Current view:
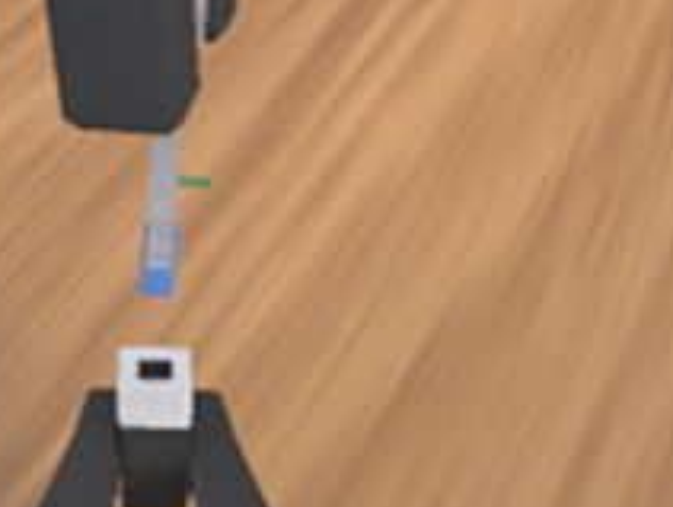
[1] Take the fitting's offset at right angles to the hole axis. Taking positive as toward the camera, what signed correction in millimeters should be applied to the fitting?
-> -3.1 mm
